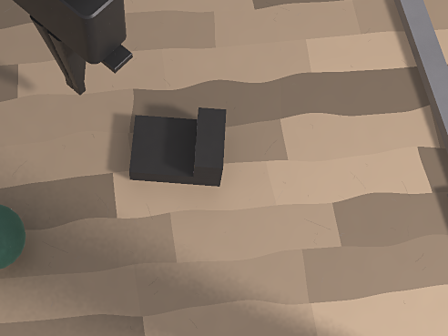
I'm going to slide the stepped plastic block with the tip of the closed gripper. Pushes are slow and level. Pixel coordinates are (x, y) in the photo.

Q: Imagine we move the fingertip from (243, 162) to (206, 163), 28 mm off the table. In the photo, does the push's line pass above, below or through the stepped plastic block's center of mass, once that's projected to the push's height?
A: Below it

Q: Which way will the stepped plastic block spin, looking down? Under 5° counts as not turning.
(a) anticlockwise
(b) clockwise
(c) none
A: b
